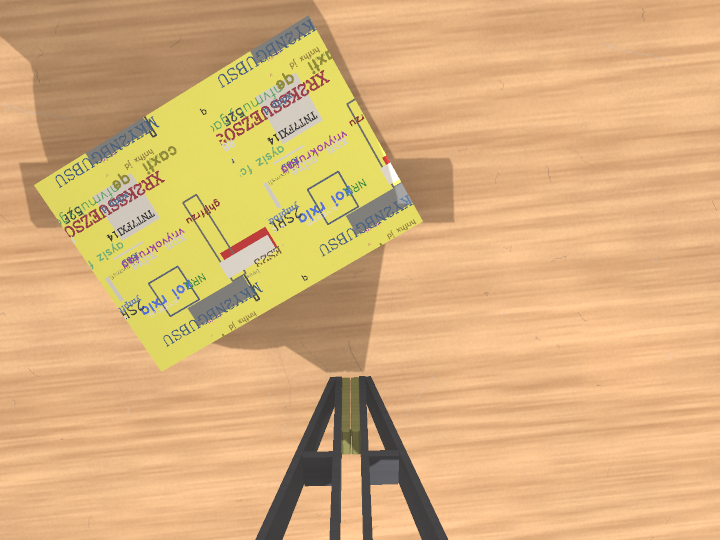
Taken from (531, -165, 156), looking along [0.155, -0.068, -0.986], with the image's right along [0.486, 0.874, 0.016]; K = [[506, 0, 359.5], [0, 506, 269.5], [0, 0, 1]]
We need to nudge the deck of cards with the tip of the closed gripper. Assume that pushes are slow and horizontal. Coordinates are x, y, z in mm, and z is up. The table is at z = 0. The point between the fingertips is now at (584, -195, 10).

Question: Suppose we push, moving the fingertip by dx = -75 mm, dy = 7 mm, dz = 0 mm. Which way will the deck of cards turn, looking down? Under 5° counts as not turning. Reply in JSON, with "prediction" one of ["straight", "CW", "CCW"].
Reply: {"prediction": "CCW"}

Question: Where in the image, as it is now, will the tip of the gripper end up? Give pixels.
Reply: (241, 157)

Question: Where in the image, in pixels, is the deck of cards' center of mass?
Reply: (237, 202)

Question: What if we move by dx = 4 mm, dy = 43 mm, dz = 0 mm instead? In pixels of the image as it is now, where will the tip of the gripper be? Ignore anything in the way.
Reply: (482, 332)

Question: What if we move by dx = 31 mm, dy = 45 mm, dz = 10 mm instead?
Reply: (539, 417)
